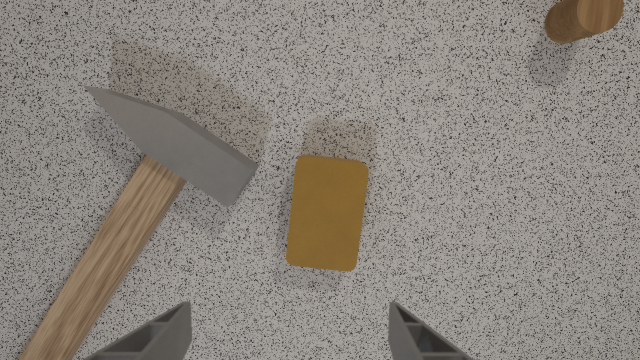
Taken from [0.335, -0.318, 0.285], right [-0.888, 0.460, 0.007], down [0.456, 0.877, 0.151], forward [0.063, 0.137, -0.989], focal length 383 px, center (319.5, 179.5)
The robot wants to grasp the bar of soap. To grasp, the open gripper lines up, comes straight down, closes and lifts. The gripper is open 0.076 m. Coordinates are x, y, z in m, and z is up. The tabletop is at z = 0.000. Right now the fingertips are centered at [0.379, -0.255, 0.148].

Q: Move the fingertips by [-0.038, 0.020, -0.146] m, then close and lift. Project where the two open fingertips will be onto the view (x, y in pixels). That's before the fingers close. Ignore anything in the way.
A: [310, 222] and [410, 222]

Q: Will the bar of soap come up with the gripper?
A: No

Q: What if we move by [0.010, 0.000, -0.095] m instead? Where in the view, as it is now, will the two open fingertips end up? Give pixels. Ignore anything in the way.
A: [226, 250] and [346, 250]

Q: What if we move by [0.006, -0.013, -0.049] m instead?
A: [198, 255] and [348, 256]
